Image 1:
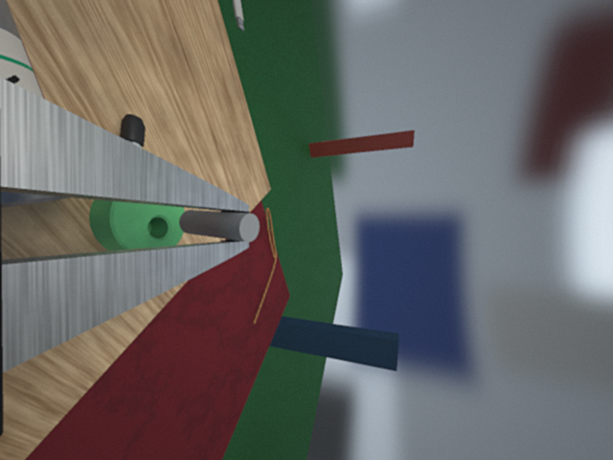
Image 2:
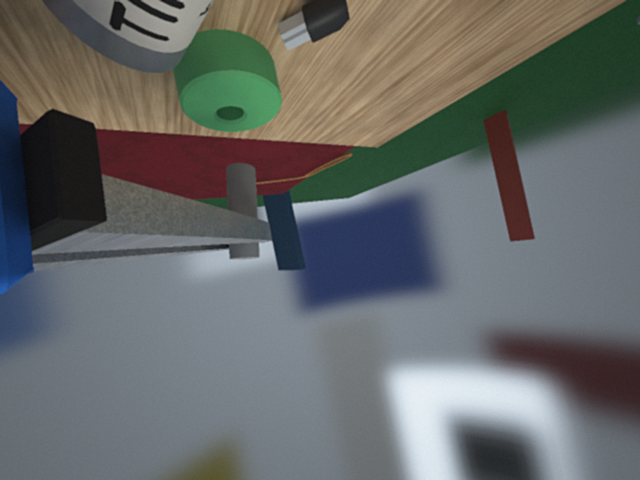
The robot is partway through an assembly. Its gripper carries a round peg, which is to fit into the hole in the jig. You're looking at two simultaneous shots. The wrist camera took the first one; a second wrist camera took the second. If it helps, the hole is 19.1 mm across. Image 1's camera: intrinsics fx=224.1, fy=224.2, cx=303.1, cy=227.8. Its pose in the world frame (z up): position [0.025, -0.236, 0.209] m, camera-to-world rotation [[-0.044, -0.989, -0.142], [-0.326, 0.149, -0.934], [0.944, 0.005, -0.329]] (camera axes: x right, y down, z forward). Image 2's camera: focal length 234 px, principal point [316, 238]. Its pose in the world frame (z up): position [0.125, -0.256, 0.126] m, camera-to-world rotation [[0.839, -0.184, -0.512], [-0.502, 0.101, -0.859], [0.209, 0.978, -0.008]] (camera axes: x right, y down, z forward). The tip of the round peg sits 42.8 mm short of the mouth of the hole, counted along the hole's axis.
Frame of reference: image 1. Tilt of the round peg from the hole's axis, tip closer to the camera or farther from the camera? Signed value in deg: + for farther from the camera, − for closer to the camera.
9
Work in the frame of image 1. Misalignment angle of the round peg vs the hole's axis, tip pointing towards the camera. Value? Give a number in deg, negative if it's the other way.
-9
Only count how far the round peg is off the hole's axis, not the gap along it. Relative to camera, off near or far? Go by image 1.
Near
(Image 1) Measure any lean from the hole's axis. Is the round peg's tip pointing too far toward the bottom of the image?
No
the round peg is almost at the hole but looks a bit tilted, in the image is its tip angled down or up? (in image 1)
its tip is angled up.
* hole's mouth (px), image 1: [160, 227]
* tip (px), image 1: [190, 221]
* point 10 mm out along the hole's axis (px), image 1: [168, 227]
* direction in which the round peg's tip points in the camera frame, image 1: [-0.88, -0.08, 0.47]
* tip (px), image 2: [241, 169]
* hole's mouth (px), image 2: [231, 115]
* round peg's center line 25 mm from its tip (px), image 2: [242, 204]
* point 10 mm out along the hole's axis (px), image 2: [233, 129]
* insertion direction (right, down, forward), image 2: [-0.21, -0.98, 0.01]
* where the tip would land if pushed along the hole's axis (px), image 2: [228, 108]
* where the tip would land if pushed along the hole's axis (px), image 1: [151, 222]
